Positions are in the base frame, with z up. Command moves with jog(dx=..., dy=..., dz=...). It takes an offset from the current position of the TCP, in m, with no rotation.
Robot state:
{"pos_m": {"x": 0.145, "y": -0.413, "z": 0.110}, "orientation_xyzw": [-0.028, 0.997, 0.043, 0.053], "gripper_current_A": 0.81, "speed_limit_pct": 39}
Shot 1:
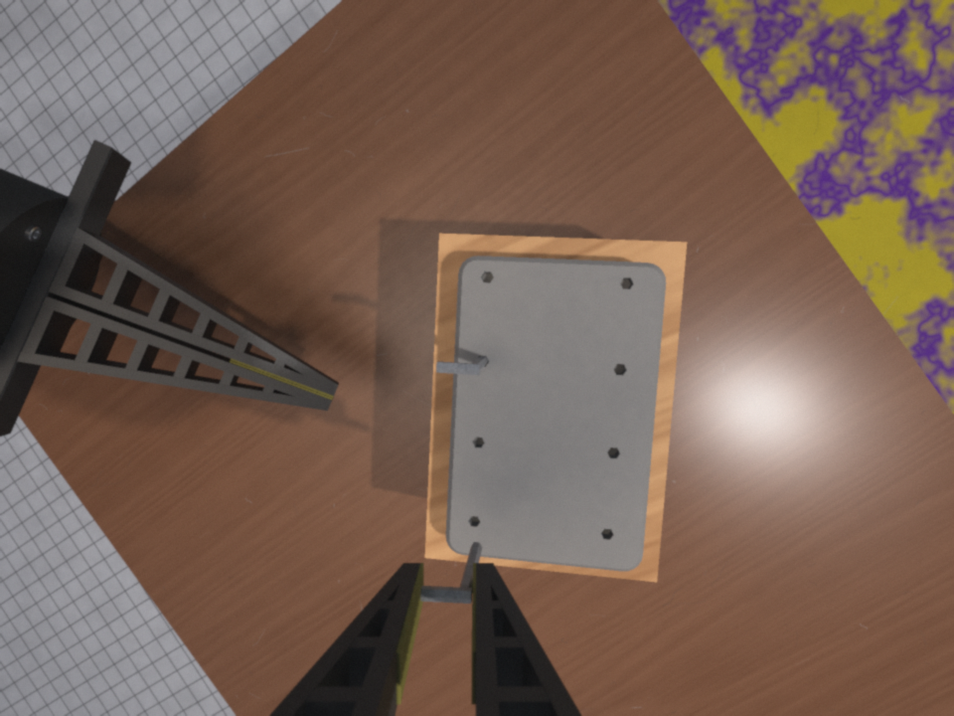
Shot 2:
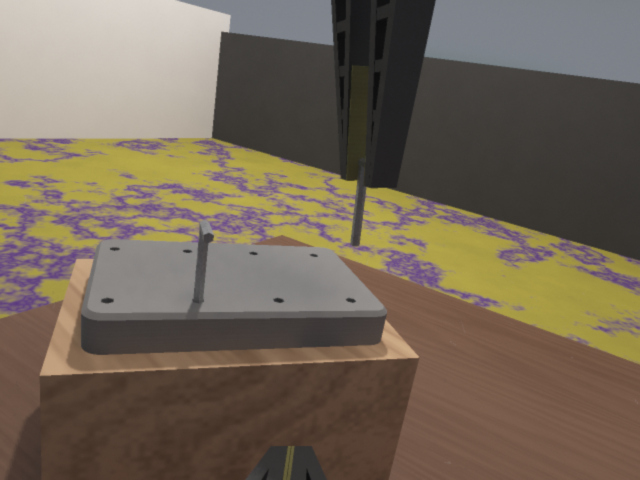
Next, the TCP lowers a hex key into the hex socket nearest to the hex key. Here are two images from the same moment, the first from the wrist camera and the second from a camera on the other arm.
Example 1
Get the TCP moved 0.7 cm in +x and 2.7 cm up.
jog(dx=0.007, dy=0.000, dz=0.027)
